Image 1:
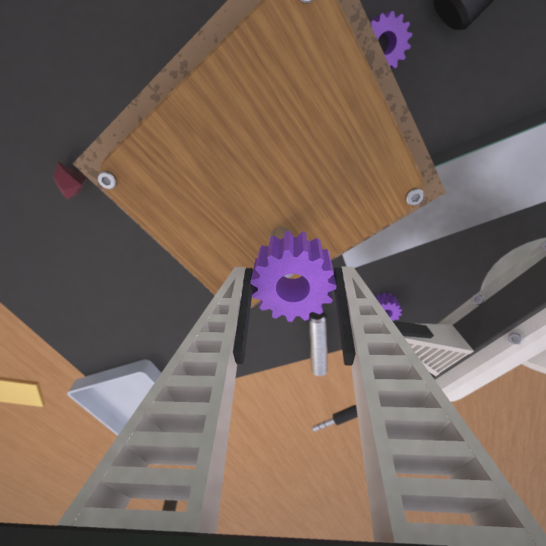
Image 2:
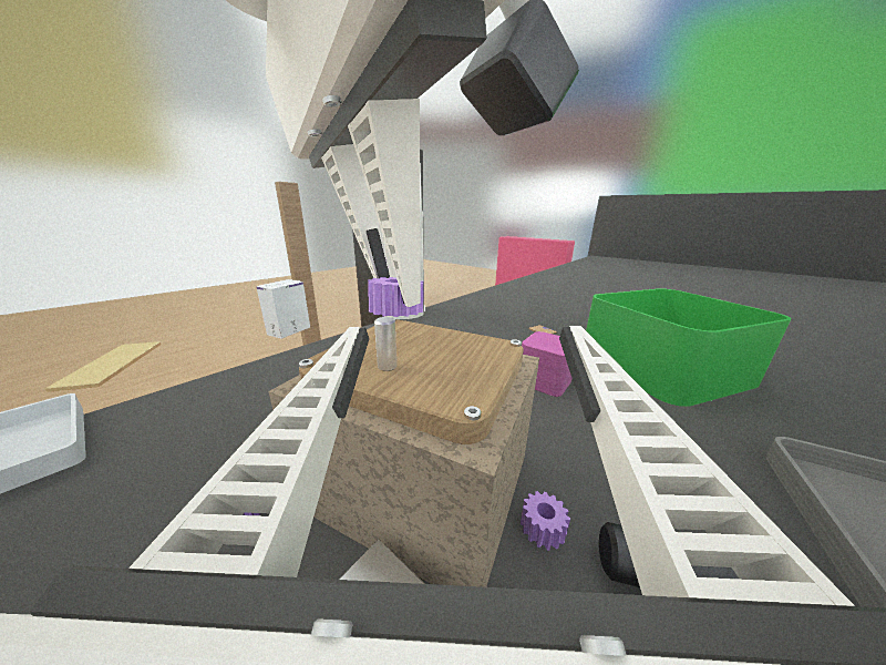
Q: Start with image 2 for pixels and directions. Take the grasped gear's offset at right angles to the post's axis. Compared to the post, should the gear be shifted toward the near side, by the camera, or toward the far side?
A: Toward the far side, 1.6 mm.

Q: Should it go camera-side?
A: No.

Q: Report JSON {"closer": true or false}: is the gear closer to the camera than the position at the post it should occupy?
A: {"closer": true}

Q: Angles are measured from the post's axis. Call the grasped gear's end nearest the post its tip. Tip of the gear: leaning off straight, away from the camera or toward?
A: Toward

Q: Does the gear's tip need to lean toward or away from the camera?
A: It needs to lean away from the camera.

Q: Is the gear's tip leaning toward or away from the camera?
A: It's leaning toward the camera.

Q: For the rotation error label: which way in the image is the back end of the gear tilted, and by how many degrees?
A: Right, 2°

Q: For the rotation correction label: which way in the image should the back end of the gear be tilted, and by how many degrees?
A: Left, 2°

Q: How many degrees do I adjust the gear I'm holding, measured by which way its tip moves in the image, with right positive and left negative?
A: 2°

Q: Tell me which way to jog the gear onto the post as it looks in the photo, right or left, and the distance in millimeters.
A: Left, 5.4 millimeters

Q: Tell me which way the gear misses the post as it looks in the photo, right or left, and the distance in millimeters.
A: Right, 5.4 millimeters

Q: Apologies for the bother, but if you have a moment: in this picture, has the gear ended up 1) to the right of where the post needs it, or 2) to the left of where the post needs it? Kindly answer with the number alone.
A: 1
